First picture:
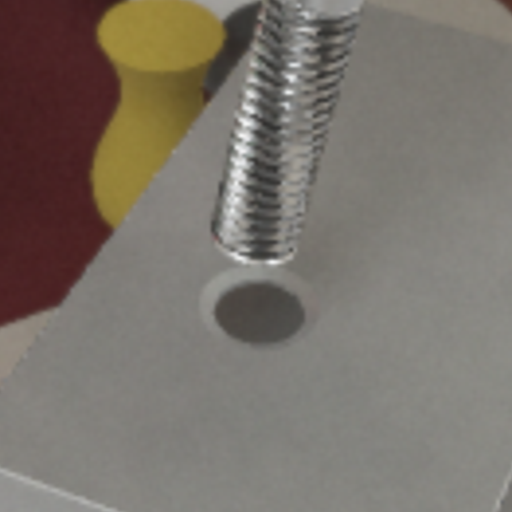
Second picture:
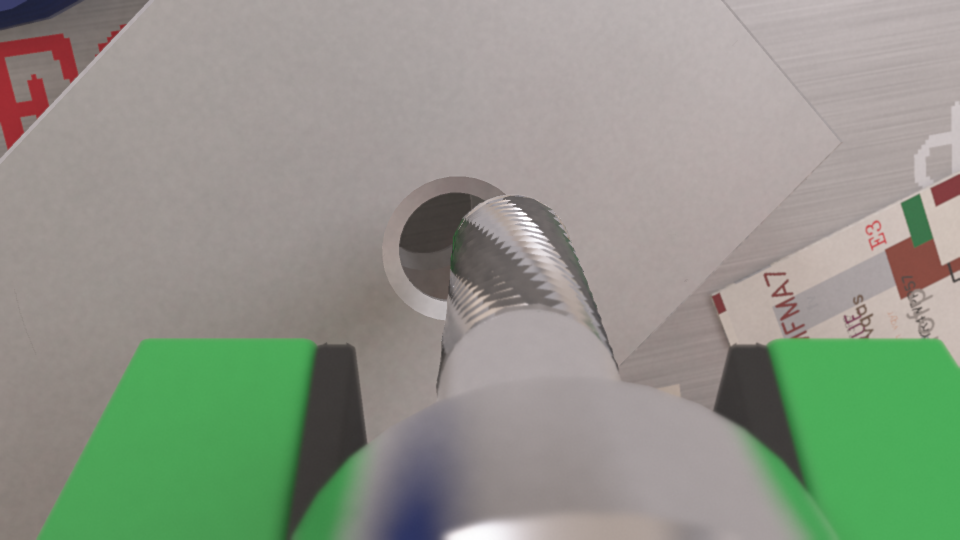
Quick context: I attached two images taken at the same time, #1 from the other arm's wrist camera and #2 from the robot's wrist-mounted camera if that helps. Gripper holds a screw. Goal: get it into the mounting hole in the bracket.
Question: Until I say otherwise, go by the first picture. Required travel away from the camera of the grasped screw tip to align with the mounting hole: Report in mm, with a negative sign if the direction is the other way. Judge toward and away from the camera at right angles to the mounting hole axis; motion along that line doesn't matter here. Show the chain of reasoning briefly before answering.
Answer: The first picture: leading end at (253, 240), mounting hole at (259, 306)
The second picture: leading end at (511, 250), mounting hole at (456, 249)
Let g be the gap along the axis, d the offset away from the first picture's camera, and s the offset to the right in the first picture
s ≈ -1.3 mm
In the first picture it looks 8.5 mm out along the axis: 0.72 g + 0.7 d = 8.5
In the second picture it looks 4.4 mm across the axis (right is positive): -0.85 d - 0.52 s = 4.4
Solving: g = 16.1 mm, d = -4.4 mm
Answer: 4.4
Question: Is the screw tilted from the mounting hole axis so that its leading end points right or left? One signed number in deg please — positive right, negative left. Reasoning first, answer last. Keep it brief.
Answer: Leading end at (253, 240)
30 mm back along its center line: (302, 42)
If it were straight, that would be at (261, 51)
The difference has a component of 40.9 px right
At about 8.37 px/mm, that's 40.9 / 8.37 = 4.9 mm
Its rear end leans asin(4.9 / 30) = 9° that way, so its leading end points left
Answer: -9
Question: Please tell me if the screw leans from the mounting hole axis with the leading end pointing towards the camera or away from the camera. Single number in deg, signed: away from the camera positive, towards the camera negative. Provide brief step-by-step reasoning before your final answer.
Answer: If it were straight, the screw would be seen about 48° from end-on
It's seen about 54° from end-on
Its rear end leans 54 - 48 = 6° away from the camera, so its leading end points towards the camera
Answer: -6
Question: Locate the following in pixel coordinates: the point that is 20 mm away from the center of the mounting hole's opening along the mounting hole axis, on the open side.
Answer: (265, 196)
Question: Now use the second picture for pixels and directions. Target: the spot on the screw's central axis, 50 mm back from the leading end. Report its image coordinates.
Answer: (540, 490)
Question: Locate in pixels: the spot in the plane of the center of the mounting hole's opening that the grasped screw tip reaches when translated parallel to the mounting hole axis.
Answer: (481, 219)
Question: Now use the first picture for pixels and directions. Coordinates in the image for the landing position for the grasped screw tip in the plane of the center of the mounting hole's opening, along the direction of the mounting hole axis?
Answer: (249, 328)
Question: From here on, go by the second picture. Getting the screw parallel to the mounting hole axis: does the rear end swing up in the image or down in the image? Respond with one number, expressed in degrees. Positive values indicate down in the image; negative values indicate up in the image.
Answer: -1
